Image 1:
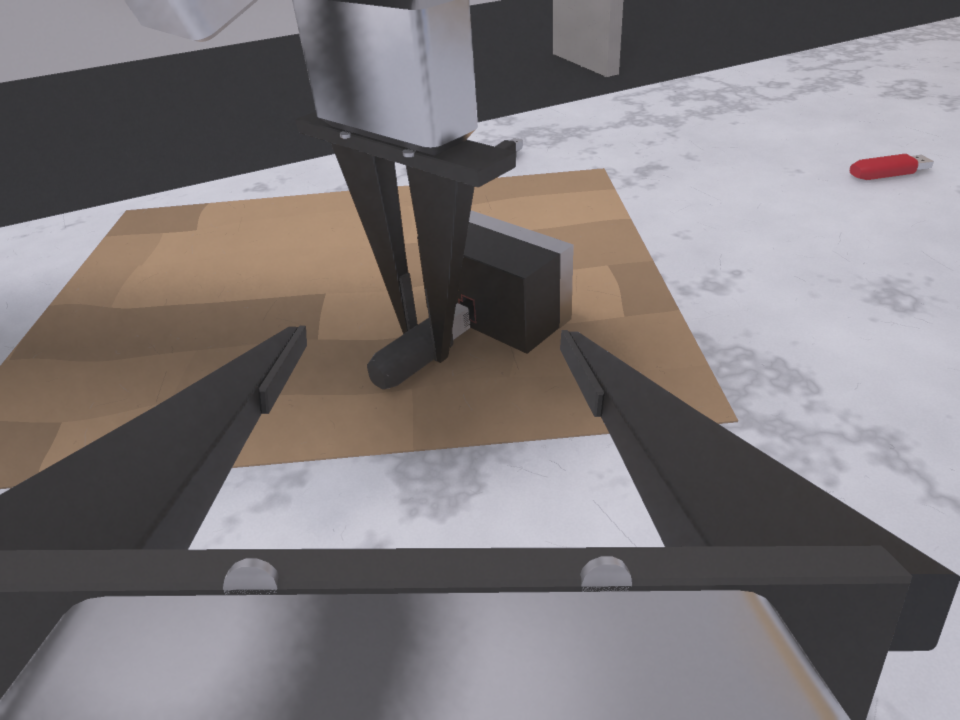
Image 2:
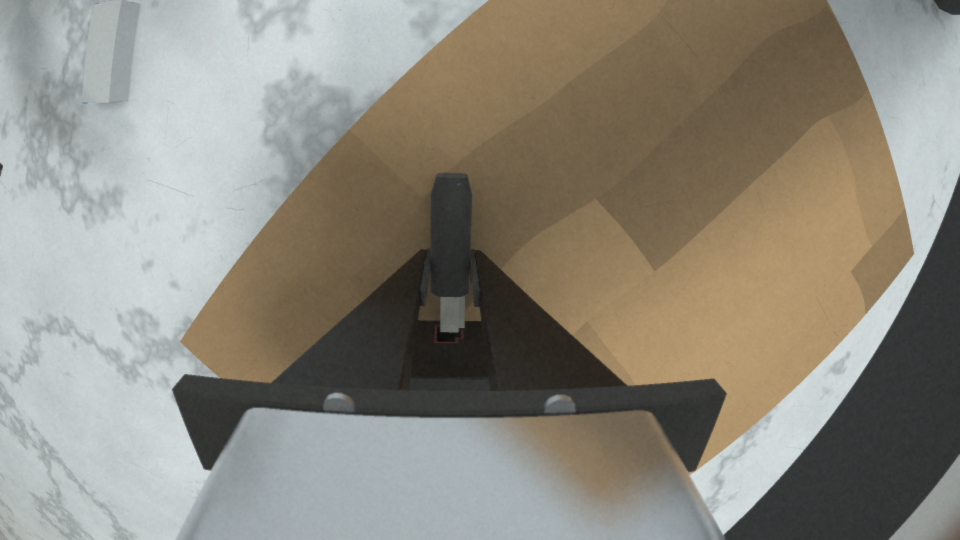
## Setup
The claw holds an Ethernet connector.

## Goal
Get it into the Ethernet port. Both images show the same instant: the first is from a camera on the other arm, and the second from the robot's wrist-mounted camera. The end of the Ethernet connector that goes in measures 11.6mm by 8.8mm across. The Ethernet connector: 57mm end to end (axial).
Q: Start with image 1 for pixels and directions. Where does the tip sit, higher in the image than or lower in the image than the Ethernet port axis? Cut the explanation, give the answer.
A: lower

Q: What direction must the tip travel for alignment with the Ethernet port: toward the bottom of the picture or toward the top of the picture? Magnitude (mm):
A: up, 1.4 mm

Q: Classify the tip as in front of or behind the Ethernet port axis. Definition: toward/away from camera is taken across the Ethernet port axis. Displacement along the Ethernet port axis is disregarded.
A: behind

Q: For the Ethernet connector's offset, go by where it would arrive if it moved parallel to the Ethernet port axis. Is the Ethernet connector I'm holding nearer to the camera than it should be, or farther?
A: It's farther than it should be.

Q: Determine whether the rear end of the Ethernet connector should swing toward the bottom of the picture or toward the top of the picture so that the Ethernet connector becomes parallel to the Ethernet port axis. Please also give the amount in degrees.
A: 0 degrees

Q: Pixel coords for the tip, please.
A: (464,315)

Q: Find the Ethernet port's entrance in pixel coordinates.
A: (468,308)

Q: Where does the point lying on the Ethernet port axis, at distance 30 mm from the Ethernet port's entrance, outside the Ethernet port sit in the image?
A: (424,339)

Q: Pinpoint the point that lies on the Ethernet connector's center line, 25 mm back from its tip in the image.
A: (427,340)

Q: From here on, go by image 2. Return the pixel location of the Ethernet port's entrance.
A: (446,334)

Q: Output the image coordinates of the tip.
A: (449,325)

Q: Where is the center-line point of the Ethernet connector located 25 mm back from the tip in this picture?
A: (450,263)

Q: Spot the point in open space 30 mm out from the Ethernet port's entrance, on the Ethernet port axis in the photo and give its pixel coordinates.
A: (446,258)

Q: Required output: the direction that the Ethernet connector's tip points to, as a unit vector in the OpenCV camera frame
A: [-0.04, 0.94, 0.35]

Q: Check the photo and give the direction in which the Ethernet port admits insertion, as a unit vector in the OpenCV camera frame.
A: [-0.04, 0.94, 0.35]

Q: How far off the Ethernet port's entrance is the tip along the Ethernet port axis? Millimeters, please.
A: 2.1 mm

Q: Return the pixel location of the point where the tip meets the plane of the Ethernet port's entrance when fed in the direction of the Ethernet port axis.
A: (449,330)

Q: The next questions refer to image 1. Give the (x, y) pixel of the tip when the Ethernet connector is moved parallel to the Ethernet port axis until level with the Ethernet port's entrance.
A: (467,313)

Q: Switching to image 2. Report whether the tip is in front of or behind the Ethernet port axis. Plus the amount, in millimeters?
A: behind, 3.2 mm

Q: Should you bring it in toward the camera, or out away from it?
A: In toward the camera
